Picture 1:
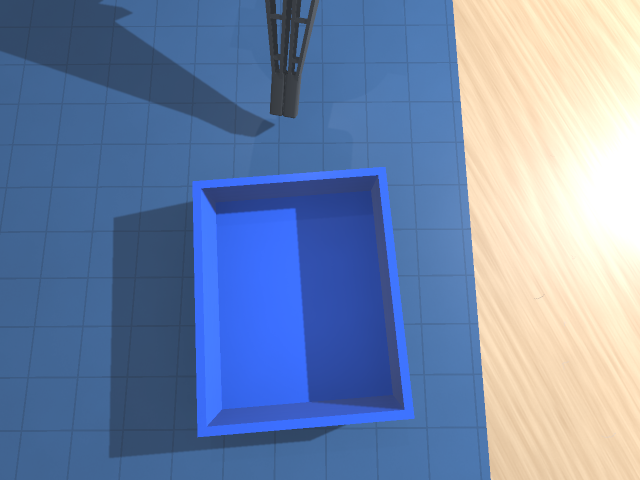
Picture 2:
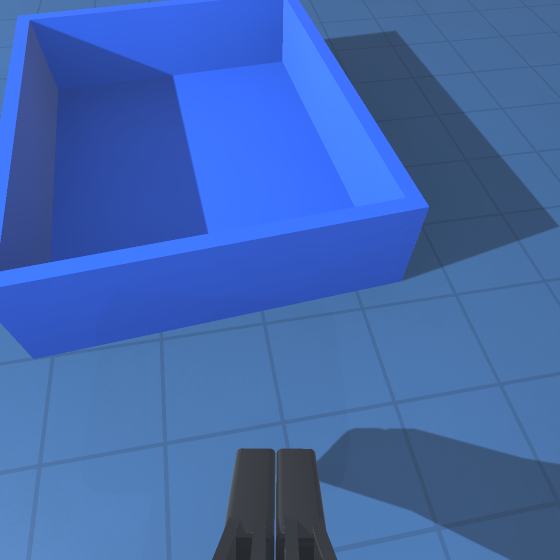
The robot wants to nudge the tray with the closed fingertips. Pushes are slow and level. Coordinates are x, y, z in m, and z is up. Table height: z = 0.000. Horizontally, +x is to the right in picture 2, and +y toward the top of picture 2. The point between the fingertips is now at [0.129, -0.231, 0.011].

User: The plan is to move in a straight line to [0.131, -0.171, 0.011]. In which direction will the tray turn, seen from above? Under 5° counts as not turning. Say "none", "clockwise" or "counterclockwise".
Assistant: counterclockwise

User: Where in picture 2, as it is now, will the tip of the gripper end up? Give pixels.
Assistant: [284, 230]

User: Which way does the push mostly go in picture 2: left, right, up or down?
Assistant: up

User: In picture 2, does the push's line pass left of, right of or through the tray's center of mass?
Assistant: Right of it

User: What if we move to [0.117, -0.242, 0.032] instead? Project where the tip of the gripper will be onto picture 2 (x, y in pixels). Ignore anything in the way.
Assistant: [184, 510]

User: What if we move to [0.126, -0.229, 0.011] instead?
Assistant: [258, 453]

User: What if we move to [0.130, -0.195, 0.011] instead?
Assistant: [279, 308]

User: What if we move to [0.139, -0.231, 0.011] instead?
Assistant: [325, 469]
